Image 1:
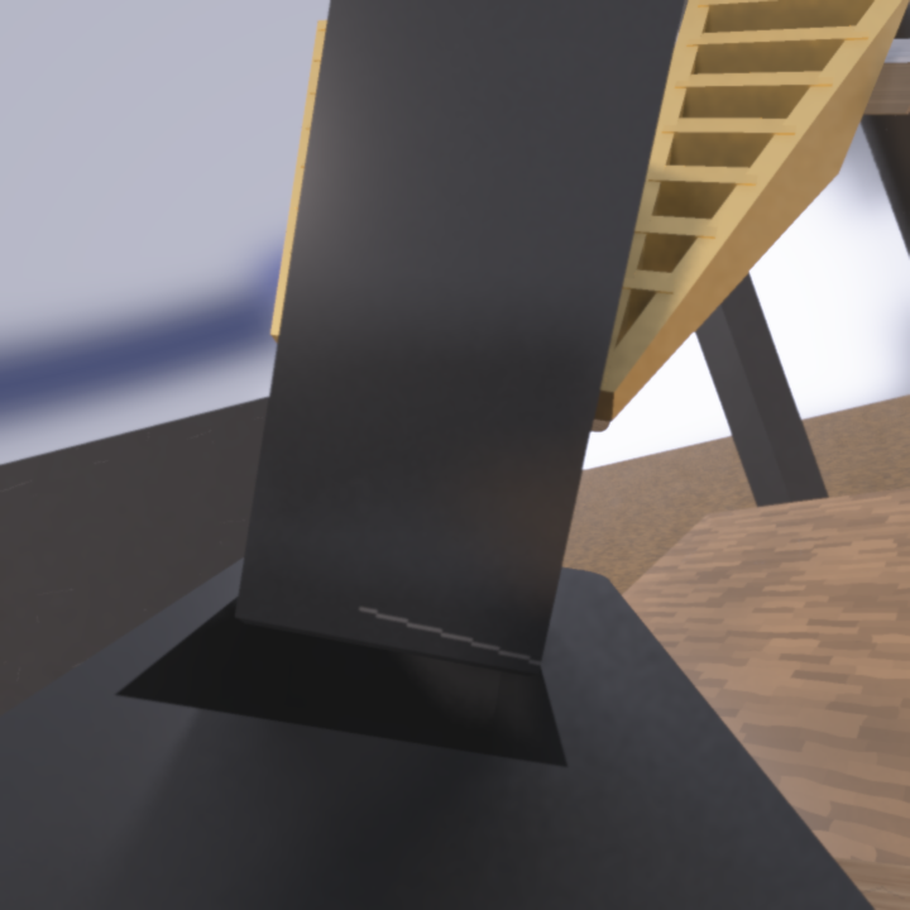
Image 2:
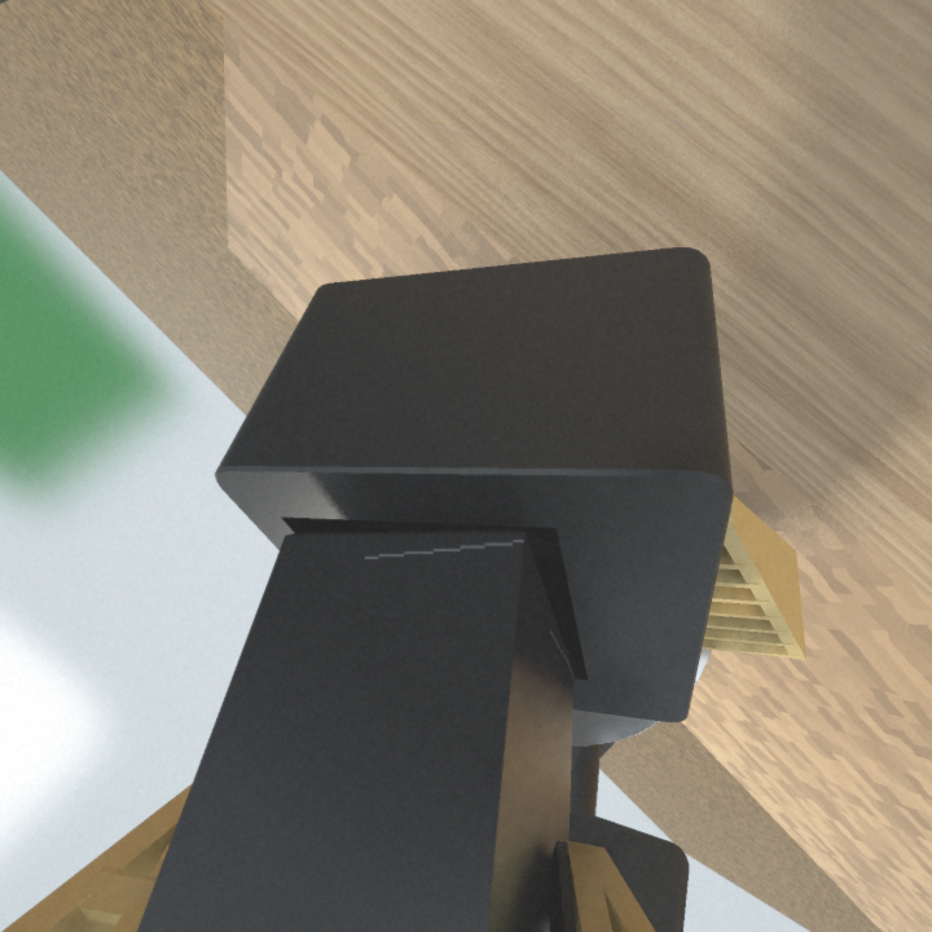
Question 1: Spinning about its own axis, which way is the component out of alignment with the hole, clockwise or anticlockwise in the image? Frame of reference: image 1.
It's out anticlockwise.

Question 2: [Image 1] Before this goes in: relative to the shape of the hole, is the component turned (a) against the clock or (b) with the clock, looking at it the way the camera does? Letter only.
a

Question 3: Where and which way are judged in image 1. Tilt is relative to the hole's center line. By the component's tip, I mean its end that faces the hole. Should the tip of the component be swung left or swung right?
It should be swung right.

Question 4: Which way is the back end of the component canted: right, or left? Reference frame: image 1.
It's canted right.

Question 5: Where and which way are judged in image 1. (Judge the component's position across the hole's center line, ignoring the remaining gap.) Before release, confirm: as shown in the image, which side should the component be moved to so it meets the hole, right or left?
Left

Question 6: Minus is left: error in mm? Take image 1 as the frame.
2 mm

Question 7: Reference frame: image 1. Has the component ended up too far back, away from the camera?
Yes

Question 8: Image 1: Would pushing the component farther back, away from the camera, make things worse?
Yes

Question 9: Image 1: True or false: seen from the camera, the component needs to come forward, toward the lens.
True

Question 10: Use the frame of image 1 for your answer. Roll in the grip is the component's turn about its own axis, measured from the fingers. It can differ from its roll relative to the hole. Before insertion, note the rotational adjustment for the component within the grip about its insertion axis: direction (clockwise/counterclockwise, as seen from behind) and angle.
Clockwise, 21°
